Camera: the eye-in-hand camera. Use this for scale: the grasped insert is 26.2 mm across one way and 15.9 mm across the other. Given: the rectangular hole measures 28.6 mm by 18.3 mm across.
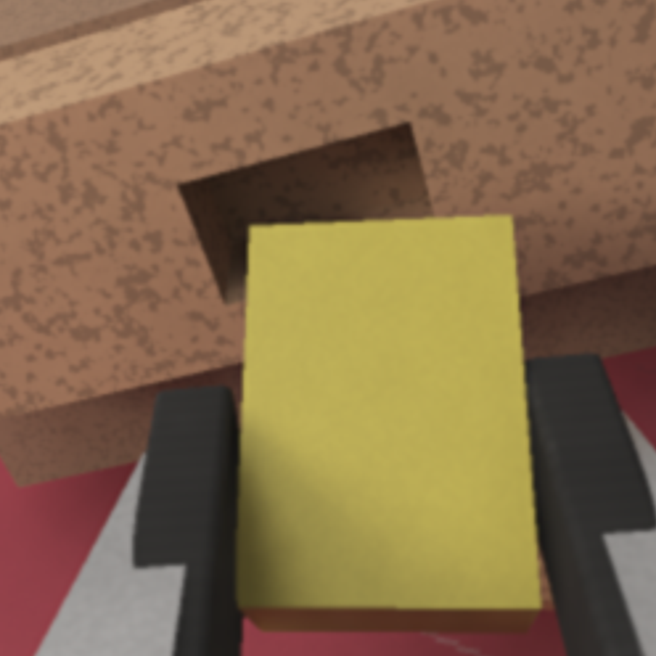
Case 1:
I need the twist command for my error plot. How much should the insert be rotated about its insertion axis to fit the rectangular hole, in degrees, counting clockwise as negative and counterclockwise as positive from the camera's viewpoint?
10°
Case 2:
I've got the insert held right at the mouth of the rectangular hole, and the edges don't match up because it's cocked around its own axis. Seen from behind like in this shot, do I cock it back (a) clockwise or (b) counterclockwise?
b
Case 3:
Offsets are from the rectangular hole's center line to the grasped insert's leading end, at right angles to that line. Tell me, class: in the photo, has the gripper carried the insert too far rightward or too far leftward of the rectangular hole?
It has carried it too far rightward.
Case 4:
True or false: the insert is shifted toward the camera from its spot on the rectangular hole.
True
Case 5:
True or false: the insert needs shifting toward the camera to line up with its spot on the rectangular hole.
False
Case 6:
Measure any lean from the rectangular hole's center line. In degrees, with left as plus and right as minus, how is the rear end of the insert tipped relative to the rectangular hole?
+3°
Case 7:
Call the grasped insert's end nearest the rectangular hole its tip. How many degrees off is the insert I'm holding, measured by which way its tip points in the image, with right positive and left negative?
3°
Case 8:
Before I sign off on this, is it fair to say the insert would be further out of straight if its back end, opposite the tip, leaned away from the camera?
Yes
